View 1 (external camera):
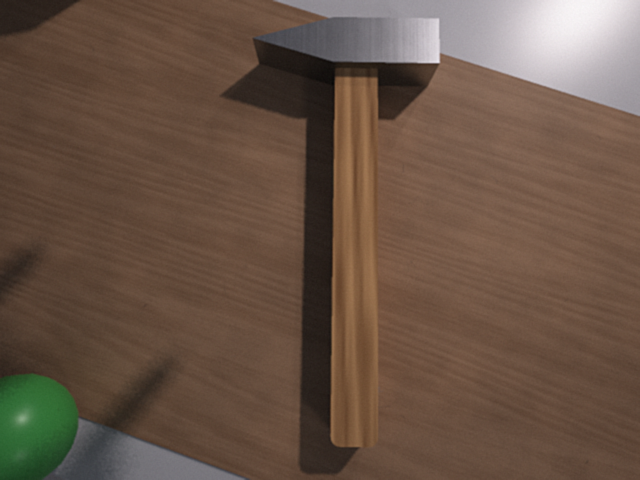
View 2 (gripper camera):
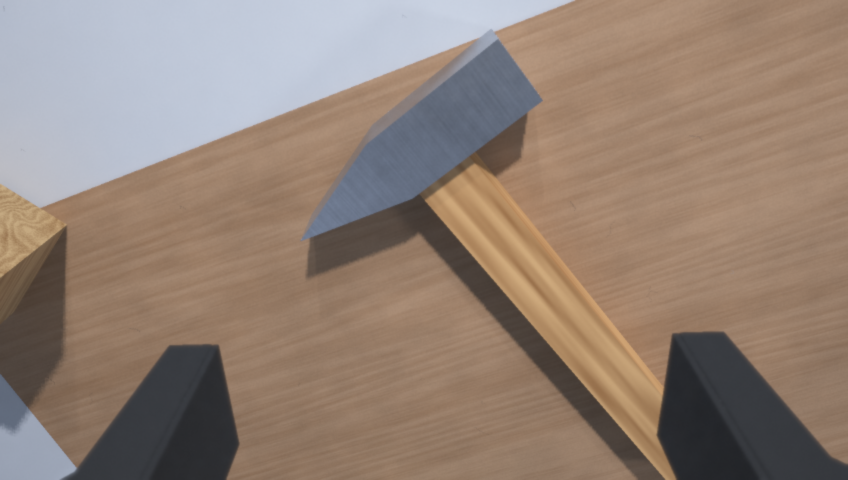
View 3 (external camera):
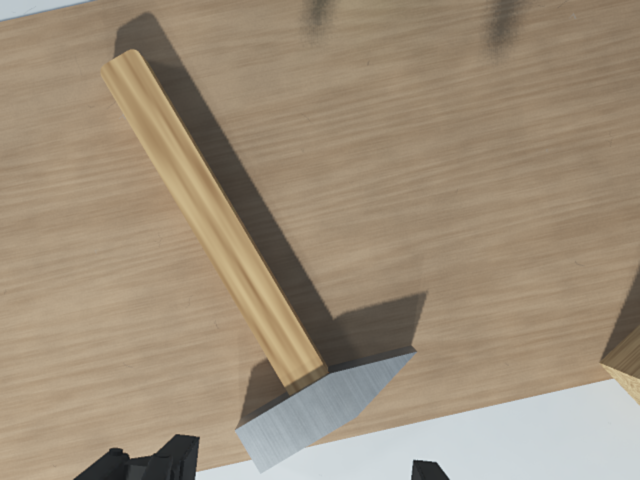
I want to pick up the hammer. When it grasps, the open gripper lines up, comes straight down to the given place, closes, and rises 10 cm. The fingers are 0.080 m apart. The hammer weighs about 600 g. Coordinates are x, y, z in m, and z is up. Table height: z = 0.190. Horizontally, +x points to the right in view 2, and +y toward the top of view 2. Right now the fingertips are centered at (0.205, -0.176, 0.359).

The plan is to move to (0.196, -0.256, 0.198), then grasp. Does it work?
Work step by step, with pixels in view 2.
Open fingertips: (331, 308) and (503, 304)
Their height above the table: 0.008 m
Way in: a finger hits the hammer at (508, 296).
Answer: No.

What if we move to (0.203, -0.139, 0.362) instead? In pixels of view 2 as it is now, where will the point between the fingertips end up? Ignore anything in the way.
(437, 215)

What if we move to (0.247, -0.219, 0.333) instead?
(611, 465)

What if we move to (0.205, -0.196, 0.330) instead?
(441, 378)

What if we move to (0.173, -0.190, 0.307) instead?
(320, 308)

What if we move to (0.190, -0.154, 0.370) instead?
(354, 321)
